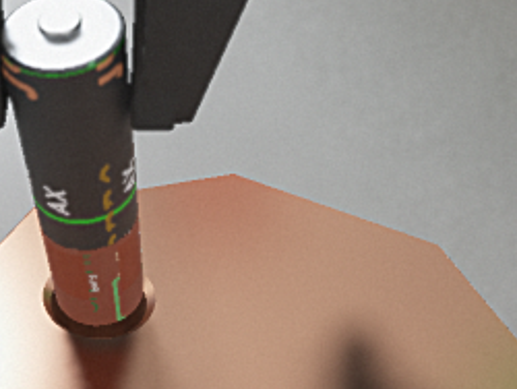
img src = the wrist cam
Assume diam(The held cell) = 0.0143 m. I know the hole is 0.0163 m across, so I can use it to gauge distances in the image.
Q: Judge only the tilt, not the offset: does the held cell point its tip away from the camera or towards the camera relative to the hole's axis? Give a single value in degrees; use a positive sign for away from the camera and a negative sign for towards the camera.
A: 8

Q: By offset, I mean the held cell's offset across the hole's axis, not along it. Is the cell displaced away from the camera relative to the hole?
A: No

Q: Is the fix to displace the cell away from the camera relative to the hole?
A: Yes

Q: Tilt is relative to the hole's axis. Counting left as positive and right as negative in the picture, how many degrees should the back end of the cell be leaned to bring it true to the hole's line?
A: -7°

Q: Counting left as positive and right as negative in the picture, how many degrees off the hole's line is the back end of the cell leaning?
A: 7°
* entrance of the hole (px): [99, 295]
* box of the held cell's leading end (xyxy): [56, 254, 143, 326]
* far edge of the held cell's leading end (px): [100, 254]
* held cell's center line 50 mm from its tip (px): [60, 28]
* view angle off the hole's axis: 43°
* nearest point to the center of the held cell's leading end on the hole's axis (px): [99, 279]
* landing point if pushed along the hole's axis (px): [98, 305]
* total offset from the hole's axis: 2.2 mm
